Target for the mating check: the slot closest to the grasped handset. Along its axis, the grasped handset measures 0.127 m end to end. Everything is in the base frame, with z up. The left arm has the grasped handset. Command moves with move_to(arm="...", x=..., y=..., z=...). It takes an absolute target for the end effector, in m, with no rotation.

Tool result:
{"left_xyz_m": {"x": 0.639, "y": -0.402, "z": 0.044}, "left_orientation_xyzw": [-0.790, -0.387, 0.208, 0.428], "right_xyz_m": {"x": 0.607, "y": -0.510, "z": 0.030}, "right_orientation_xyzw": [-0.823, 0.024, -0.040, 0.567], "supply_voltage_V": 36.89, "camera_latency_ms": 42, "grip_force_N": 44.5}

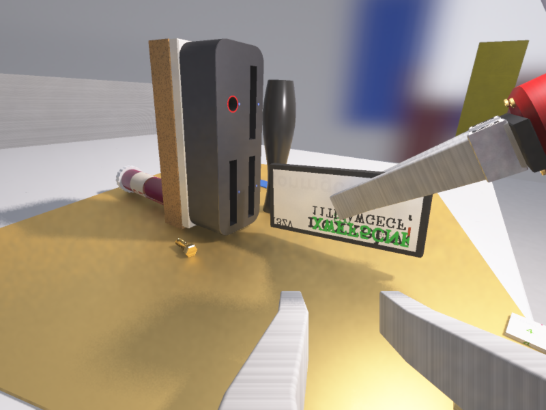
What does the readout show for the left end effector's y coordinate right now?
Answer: -0.402
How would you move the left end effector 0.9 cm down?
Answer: move_to(arm="left", x=0.639, y=-0.402, z=0.035)
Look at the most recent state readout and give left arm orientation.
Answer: [-0.790, -0.387, 0.208, 0.428]
